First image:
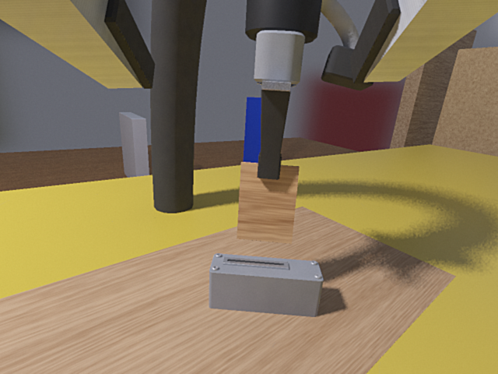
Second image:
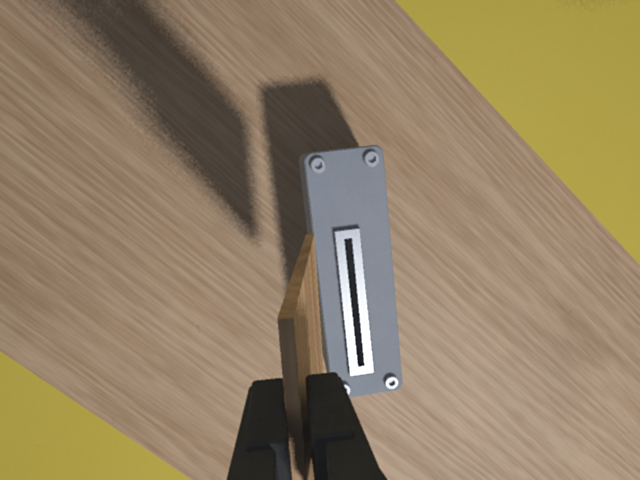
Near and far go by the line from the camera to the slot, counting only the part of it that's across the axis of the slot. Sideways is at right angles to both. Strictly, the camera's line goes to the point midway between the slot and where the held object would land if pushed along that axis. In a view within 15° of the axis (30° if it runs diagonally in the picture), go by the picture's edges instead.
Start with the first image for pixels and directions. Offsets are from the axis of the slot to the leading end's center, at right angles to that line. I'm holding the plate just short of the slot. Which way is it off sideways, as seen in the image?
Right.
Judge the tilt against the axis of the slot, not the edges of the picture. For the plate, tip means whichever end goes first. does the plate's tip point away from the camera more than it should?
no
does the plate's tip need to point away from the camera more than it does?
yes
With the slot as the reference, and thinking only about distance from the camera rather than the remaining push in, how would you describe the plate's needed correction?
Closer to the camera
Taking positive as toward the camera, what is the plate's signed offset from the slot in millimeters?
-18.1 mm
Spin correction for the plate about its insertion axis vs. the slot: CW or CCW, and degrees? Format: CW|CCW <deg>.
CCW 3
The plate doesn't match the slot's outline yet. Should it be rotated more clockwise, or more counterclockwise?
It should be rotated more counterclockwise.
